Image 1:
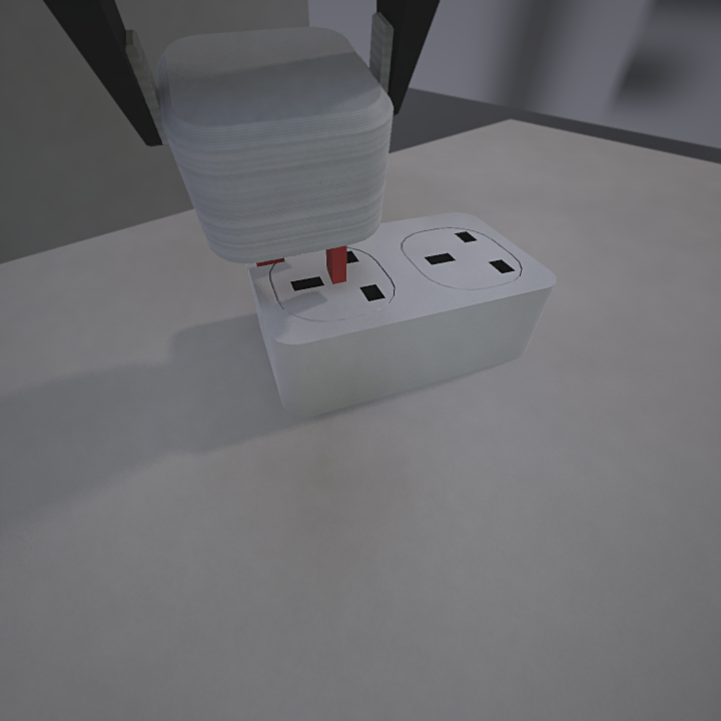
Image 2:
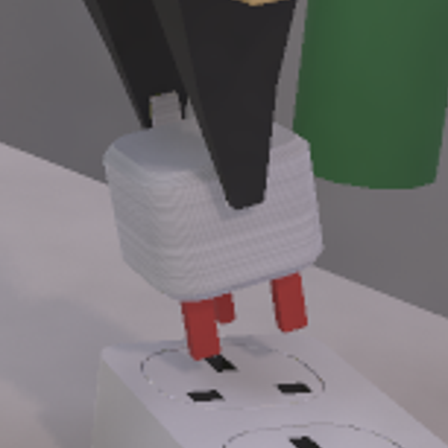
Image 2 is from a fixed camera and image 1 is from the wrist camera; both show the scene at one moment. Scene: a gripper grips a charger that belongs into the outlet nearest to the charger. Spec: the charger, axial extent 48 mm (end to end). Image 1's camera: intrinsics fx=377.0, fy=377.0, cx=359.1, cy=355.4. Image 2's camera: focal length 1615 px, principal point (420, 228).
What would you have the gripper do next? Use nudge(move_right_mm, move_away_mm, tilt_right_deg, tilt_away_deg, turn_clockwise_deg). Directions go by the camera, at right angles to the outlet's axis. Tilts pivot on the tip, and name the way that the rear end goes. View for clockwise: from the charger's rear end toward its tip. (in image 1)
nudge(10.2, -1.4, 0, 15, -2)
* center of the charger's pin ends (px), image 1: (295, 255)
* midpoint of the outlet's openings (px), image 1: (330, 279)
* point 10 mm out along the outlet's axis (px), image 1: (329, 249)
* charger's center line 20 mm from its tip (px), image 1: (287, 196)
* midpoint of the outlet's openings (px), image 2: (233, 375)
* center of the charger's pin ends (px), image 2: (234, 328)
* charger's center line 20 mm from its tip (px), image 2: (221, 251)
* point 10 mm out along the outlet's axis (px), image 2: (238, 336)
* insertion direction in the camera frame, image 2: [-0.15, 0.95, 0.29]
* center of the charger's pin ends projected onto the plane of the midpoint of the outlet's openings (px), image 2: (230, 359)
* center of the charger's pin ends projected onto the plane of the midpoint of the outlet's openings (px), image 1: (297, 278)
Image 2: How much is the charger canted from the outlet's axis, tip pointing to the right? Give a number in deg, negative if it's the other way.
15
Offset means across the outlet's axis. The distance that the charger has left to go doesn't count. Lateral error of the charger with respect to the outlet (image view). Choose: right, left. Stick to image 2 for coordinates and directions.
Left
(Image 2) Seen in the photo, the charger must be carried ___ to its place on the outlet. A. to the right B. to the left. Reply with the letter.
A
